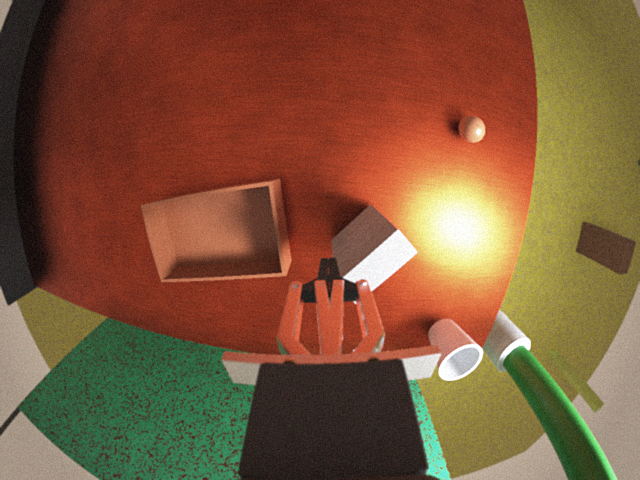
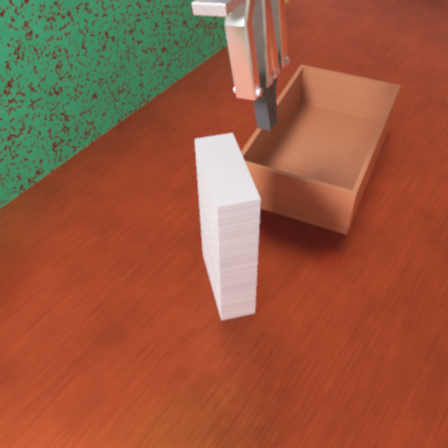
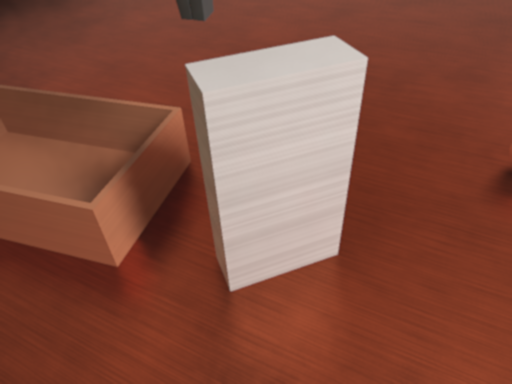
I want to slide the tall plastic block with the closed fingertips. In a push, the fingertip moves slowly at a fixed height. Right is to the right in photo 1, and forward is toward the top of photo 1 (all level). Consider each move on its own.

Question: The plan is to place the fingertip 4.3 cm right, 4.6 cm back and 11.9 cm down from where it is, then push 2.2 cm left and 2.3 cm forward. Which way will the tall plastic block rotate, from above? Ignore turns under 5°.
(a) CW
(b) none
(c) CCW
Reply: a

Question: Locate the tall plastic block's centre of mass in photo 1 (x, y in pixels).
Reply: [365, 244]

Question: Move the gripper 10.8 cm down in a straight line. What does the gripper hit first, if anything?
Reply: The tall plastic block

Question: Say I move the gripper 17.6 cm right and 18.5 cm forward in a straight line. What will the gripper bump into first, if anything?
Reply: Nothing

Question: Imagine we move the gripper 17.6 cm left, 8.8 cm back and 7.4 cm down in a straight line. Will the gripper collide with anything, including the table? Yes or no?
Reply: No

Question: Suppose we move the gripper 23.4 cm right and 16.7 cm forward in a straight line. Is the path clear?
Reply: Yes
